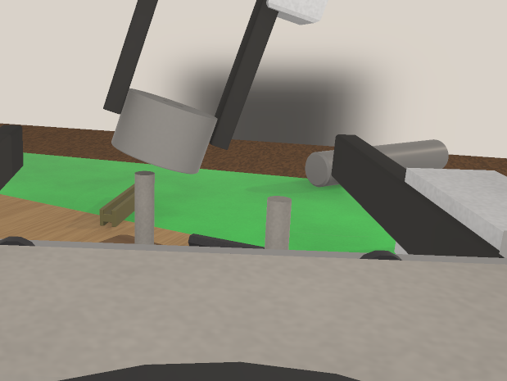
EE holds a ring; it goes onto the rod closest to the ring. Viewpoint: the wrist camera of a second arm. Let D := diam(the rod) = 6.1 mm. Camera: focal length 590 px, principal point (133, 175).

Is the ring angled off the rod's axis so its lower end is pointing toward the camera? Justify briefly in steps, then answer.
If it were straight, the ring would be seen about 79° from end-on
It's seen about 81° from end-on
Its tail end leans 81 - 79 = 2° away from the camera, so its lower end points toward the camera
=> yes
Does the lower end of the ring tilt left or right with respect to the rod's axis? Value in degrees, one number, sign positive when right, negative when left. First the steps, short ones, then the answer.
Lower end at (154, 157)
10 mm back along its center line: (165, 125)
If it were straight, that would be at (154, 124)
The difference has a component of 10.6 px right
At about 3.37 px/mm, that's 10.6 / 3.37 = 3.1 mm
Its tail end leans asin(3.1 / 10) = 18° that way, so its lower end points left
=> -18
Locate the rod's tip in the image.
(144, 173)
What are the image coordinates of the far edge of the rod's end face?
(144, 170)
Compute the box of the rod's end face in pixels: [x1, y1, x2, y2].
[134, 170, 154, 175]
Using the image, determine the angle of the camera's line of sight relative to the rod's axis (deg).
77
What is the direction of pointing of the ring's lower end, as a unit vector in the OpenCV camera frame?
[-0.32, 0.93, 0.20]
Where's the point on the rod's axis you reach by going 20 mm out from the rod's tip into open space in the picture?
(145, 107)
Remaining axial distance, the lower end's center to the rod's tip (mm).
5.2 mm
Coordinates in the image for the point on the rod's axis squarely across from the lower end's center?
(144, 156)
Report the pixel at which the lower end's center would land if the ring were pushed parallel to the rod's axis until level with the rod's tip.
(154, 174)
